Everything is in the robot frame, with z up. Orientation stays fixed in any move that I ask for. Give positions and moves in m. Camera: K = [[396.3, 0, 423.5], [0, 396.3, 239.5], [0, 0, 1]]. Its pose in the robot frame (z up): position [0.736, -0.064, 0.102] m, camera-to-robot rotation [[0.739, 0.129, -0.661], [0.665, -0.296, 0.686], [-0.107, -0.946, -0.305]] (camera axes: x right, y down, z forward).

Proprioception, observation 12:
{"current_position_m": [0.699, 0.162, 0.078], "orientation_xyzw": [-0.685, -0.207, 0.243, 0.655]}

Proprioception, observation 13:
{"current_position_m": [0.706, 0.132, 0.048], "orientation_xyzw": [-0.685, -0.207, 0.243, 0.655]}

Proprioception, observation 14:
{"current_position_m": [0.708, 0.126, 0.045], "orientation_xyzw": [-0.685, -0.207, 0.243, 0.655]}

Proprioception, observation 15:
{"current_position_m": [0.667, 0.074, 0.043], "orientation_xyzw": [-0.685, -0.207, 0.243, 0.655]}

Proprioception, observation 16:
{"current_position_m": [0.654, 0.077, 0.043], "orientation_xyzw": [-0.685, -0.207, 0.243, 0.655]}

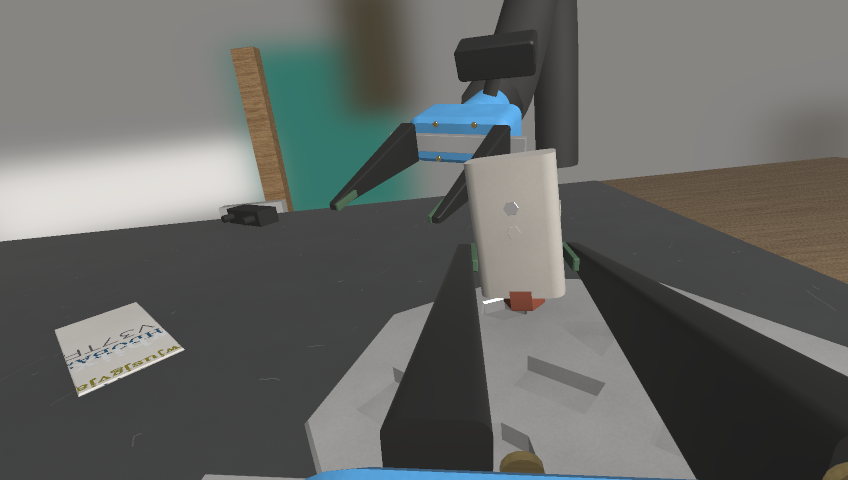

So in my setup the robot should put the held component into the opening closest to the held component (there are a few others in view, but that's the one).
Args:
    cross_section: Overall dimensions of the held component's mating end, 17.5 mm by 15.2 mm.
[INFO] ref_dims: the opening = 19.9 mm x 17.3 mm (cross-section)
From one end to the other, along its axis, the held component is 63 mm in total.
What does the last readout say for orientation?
[-0.685, -0.207, 0.243, 0.655]
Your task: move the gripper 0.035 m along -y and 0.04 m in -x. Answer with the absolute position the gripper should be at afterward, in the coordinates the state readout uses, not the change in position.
[0.614, 0.042, 0.043]
